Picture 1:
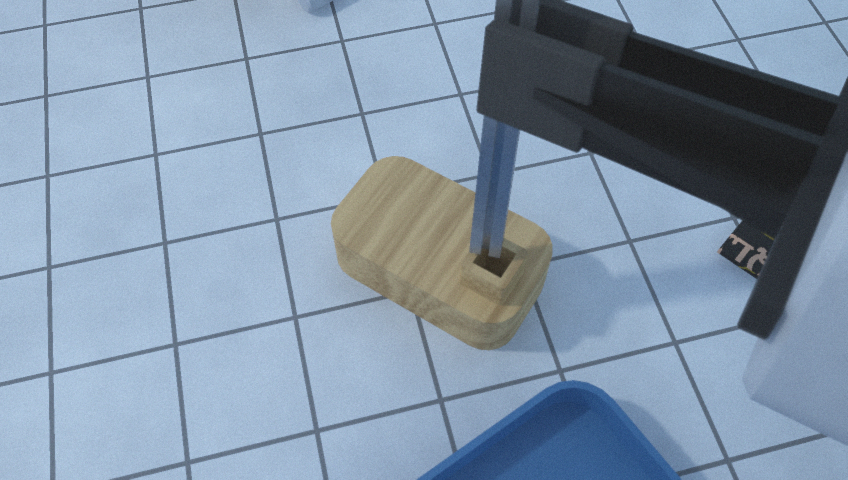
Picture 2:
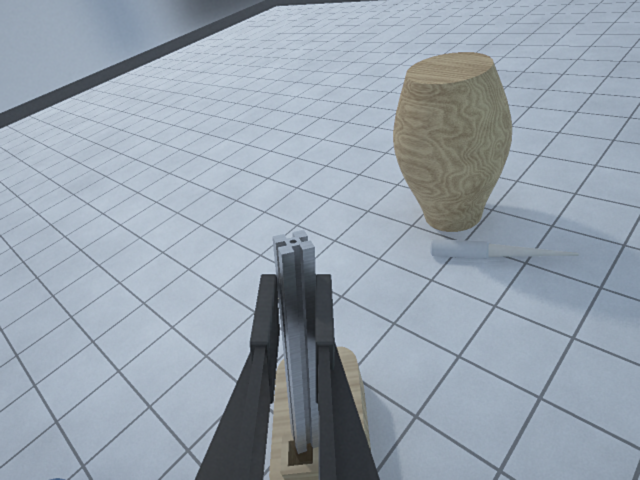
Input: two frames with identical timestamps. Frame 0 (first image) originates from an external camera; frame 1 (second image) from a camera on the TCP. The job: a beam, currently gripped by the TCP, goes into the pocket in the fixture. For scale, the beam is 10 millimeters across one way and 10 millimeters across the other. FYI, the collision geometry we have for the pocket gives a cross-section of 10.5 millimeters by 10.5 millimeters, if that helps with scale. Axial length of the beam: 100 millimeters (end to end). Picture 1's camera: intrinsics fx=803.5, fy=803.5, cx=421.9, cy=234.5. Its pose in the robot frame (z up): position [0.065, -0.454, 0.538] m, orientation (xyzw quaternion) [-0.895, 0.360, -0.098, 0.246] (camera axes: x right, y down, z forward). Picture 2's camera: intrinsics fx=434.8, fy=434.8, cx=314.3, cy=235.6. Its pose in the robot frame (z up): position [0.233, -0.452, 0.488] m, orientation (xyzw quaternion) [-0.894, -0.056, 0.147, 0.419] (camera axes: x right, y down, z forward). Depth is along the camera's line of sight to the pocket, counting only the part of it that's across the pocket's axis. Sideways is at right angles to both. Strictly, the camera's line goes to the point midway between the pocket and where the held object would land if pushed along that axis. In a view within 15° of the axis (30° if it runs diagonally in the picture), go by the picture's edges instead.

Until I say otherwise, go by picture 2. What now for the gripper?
Swing the beam's tail end 12° to the left, pivoting on its tip. Turn it 20° clockwise, as seen from its tail end. Shift the beam 0.0043 m to the left and 0.0029 m nearer to the camera. Then push it straight in.
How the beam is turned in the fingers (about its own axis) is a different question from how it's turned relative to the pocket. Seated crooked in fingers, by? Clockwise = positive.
-20°
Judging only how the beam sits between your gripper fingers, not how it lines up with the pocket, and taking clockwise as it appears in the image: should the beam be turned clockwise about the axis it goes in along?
Yes
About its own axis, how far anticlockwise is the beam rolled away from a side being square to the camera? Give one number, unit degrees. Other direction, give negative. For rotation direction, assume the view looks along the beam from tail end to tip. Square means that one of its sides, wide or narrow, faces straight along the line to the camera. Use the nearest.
15
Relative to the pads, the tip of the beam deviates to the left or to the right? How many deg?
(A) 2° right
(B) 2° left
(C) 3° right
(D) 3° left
A
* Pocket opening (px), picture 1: (494, 258)
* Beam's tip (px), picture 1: (486, 244)
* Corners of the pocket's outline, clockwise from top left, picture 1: (488, 238), (516, 253), (500, 278), (472, 262)
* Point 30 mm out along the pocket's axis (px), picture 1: (502, 208)
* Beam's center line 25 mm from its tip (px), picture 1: (494, 188)
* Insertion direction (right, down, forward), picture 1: [0.00, 0.51, 0.86]
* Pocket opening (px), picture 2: (300, 451)
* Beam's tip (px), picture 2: (305, 439)
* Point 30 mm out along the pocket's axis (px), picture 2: (281, 414)
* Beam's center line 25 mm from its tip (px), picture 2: (303, 401)
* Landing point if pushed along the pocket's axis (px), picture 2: (306, 440)
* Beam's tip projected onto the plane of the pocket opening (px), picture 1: (486, 245)
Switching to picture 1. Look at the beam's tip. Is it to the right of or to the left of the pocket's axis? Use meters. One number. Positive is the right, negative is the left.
-0.0031
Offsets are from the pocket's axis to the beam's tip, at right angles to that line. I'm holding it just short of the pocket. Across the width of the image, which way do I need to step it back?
To the right.
